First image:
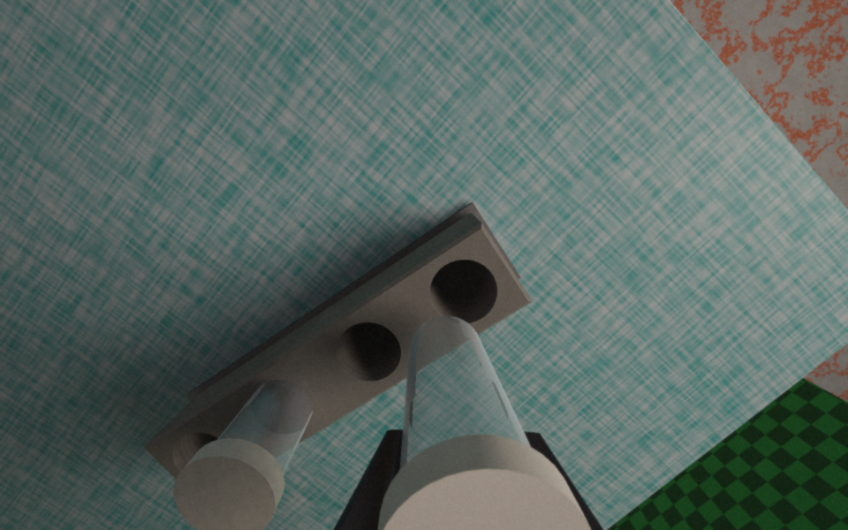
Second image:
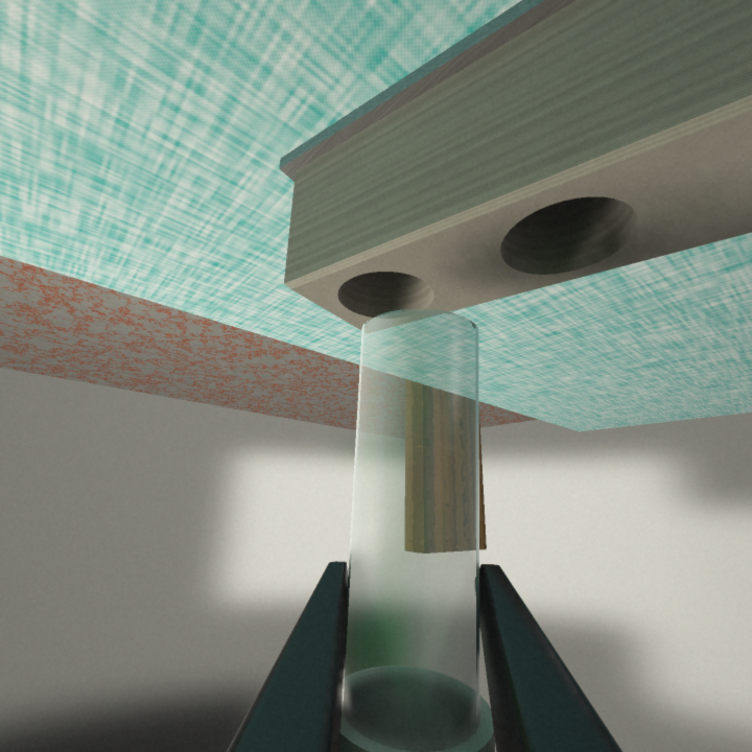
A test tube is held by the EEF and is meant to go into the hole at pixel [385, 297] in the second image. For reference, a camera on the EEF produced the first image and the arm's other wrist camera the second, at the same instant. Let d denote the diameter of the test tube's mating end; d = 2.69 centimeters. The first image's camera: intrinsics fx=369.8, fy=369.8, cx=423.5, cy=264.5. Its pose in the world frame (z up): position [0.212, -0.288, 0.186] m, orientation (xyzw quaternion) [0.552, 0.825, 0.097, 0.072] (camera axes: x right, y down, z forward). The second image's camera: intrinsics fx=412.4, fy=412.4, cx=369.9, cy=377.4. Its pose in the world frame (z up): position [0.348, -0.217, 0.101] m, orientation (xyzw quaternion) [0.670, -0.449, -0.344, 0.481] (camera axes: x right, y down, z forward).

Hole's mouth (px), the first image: (463, 292)
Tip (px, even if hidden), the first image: (445, 350)
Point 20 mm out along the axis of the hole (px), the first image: (468, 310)
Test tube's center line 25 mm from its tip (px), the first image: (450, 380)
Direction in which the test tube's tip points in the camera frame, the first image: [-0.01, -0.14, 0.99]
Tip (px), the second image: (419, 327)
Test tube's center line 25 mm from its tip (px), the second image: (416, 435)
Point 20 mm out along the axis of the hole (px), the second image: (384, 363)
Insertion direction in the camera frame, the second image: [0.03, -0.95, 0.30]
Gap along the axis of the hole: 17.1 mm
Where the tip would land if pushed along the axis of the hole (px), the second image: (418, 264)
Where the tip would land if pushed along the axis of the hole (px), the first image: (443, 331)
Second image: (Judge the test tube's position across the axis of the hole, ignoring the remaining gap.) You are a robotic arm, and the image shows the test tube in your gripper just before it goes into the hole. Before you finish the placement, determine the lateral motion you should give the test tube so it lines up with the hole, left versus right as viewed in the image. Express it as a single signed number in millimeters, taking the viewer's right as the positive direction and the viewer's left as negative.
-8.7 mm
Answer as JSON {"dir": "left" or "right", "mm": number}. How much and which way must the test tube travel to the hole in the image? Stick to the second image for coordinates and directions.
{"dir": "left", "mm": 8.7}
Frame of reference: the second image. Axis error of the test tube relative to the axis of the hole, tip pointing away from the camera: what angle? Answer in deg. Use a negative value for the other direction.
-5.6
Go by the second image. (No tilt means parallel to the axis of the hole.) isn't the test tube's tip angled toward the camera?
yes
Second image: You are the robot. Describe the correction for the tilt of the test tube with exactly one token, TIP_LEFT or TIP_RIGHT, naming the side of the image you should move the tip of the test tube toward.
TIP_LEFT
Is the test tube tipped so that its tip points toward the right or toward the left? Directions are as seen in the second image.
Its tip points toward the right.
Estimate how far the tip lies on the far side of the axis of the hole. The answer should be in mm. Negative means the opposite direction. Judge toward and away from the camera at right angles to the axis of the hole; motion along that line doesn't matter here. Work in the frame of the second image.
-16.6
